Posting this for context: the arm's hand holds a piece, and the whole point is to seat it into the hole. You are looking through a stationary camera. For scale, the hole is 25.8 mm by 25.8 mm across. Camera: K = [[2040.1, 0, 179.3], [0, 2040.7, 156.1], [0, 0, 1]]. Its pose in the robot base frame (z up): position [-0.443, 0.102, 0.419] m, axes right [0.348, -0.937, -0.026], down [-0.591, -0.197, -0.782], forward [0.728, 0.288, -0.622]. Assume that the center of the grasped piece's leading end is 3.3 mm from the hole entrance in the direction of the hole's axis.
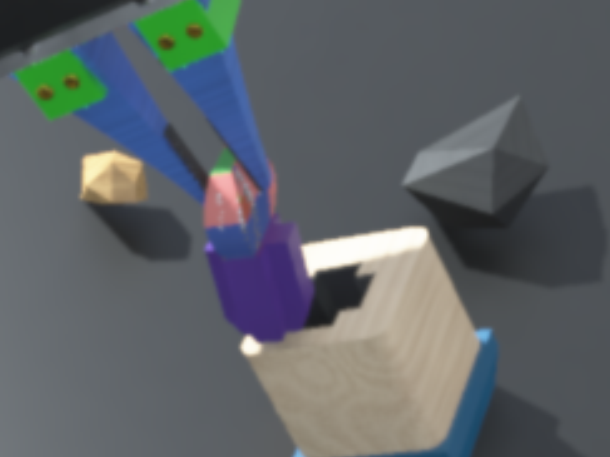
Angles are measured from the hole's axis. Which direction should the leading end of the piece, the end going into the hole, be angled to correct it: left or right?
right

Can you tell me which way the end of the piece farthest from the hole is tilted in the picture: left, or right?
Right

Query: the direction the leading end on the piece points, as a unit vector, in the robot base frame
[-0.13, -0.30, -0.95]

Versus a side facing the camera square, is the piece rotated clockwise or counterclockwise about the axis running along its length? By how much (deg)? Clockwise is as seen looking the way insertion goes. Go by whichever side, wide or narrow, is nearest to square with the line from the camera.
20° clockwise

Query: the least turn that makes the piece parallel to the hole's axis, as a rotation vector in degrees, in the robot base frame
[-8, -7, 3]

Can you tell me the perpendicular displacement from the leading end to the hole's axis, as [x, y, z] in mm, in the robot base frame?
[14.9, -7.2, 3.5]

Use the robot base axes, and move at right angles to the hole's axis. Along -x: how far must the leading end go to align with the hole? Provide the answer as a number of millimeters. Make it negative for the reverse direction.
-15

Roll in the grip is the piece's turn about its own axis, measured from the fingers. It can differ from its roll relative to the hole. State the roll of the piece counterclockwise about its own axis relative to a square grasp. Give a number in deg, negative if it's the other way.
+1

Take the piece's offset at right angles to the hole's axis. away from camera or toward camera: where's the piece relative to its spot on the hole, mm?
toward camera, 8 mm

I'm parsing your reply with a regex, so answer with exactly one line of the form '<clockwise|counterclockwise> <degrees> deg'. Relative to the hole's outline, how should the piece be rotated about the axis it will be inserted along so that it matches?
clockwise 9 deg

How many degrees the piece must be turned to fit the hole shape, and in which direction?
9° clockwise
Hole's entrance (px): (323, 296)
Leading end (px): (276, 327)
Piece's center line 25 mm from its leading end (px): (253, 246)
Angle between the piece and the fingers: 18°
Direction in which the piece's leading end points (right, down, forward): [0.26, 0.88, 0.40]
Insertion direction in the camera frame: [0.43, 0.79, 0.43]
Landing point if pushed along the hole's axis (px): (281, 336)
